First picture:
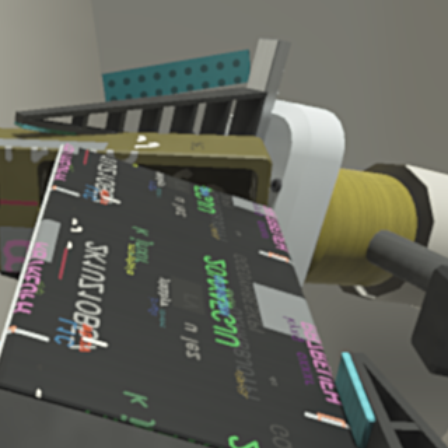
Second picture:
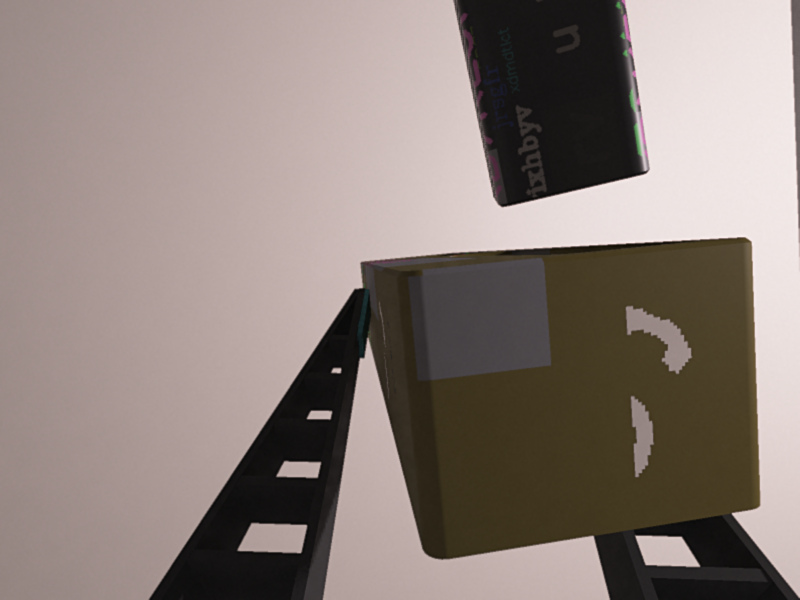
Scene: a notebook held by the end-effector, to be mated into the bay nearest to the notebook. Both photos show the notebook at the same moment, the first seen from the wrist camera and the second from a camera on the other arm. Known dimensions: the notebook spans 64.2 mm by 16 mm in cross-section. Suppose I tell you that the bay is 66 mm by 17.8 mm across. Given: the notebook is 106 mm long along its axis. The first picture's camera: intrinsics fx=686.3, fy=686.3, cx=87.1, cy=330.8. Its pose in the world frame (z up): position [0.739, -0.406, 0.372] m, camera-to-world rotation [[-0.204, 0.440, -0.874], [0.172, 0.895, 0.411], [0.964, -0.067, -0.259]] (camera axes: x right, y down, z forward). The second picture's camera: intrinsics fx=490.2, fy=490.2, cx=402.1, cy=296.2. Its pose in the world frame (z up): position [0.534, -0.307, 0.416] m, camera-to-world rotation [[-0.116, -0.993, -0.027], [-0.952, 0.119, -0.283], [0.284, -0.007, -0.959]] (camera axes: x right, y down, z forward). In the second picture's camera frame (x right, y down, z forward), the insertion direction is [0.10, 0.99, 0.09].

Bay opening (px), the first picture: (144, 193)
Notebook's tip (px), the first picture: (162, 201)
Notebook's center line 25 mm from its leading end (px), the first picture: (163, 241)
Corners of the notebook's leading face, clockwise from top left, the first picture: (62, 141), (278, 210), (254, 257), (47, 192)
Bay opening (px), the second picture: (530, 251)
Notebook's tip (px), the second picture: (542, 190)
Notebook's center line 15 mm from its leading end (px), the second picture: (525, 98)
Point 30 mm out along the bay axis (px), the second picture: (518, 80)
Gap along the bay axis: 10.0 mm
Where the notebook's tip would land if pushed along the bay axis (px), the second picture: (546, 250)
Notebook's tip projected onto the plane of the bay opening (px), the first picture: (163, 192)

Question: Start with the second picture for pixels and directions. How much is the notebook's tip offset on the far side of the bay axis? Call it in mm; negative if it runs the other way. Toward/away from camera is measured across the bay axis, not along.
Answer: -5.1

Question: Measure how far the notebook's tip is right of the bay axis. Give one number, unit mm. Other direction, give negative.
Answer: 2.7

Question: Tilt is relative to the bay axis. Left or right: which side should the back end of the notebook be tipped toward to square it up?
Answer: Right

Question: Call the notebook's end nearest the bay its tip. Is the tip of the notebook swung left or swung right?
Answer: It's swung right.

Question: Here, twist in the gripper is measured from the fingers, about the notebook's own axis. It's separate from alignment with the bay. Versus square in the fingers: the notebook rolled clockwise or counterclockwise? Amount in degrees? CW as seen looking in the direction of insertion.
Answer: 18 degrees clockwise

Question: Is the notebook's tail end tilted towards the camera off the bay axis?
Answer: Yes

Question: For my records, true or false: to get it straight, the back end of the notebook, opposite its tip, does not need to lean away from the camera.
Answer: False

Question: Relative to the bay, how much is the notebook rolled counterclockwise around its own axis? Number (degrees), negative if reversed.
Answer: -17

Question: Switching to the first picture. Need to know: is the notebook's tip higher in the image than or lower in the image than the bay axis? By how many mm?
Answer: 0.6 mm higher
